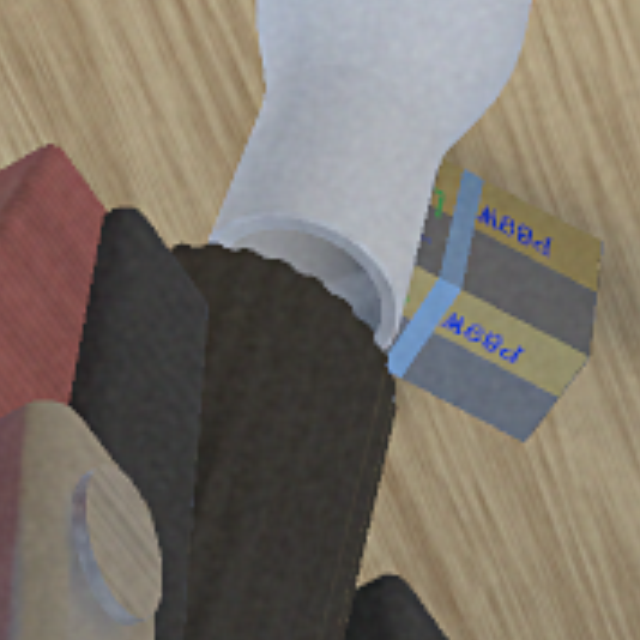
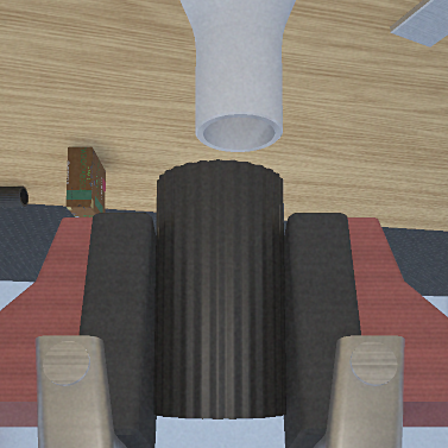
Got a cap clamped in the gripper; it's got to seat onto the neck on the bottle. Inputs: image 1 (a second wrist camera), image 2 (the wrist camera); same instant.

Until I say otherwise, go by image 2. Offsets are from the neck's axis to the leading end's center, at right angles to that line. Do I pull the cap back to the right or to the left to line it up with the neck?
right

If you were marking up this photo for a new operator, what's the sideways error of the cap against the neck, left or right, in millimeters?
Left, 2.5 mm

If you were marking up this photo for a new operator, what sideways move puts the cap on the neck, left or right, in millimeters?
Right, 2.5 mm
